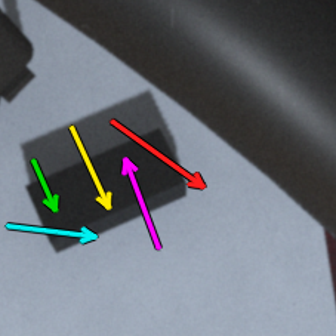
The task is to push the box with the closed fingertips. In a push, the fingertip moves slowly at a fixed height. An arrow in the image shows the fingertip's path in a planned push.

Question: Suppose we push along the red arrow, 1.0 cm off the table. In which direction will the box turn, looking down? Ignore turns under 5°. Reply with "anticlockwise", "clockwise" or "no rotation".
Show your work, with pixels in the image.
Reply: The push goes from (112, 121) to (202, 186).
In the image, it goes mostly right.
The center of mass is at (107, 191).
The push's line passes above the center of mass.
Pushing right, above the center of mass, turns it clockwise.
Answer: clockwise
